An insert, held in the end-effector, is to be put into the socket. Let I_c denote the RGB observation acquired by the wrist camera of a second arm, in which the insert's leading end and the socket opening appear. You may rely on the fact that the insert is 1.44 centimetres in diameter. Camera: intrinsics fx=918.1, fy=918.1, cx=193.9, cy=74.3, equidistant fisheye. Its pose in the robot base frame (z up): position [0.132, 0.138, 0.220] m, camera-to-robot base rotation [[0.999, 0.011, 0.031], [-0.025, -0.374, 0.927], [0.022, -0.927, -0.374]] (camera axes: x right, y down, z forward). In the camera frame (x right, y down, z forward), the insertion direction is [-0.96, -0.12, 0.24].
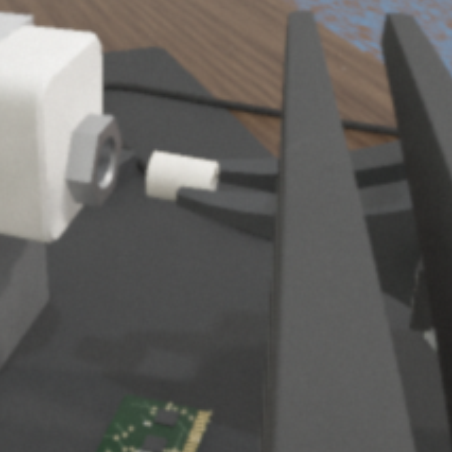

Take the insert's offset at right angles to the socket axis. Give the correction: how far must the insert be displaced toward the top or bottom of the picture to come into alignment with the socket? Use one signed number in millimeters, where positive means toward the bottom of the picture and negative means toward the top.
-1.6 mm
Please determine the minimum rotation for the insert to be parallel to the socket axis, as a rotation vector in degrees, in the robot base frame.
[-1, -3, -2]
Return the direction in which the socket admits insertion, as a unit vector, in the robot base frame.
[-0.96, 0.29, 0.00]
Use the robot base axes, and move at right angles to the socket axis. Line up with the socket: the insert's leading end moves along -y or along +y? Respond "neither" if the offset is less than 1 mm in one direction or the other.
+y
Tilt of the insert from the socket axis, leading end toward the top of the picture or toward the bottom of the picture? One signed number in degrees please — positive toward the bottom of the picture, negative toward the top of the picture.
-2
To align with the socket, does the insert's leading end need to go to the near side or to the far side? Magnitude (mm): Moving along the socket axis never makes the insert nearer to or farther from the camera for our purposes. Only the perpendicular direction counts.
Unclear from this view: somewhere between 1.0 mm to the near side and 9.0 mm to the far side. A closer look or another angle would help.
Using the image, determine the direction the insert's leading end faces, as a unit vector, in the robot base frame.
[-0.96, 0.26, 0.05]
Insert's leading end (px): (152, 173)
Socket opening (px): (107, 161)
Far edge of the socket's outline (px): (113, 163)
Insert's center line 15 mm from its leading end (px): (197, 182)
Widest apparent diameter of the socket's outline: 44 px
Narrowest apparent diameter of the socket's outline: 14 px
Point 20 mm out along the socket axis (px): (164, 170)
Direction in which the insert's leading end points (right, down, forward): [-0.97, -0.16, 0.19]
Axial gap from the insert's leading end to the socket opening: 16.9 mm
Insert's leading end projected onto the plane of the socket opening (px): (103, 166)
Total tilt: 4°
